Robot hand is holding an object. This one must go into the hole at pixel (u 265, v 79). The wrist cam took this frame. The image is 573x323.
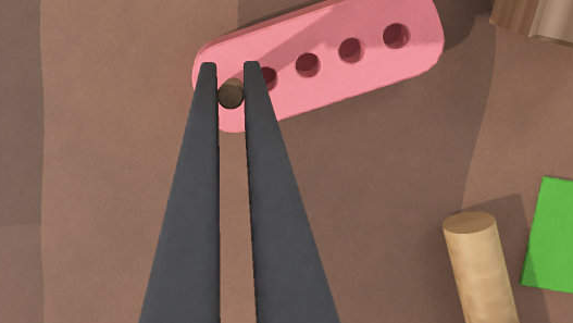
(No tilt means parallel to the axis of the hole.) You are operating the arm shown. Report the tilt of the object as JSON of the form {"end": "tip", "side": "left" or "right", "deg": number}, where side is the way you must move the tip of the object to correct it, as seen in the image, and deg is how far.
{"end": "tip", "side": "left", "deg": 2}

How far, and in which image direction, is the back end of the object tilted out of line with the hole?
2° to the left

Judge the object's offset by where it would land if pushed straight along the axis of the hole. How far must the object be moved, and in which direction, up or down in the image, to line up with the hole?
1.9 mm up

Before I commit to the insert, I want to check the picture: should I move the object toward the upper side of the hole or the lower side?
Move it toward the upper side in the picture.

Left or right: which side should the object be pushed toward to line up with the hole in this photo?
right

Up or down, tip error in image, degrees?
Down 10°

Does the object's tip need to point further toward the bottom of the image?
No

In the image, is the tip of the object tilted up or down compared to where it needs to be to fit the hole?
down
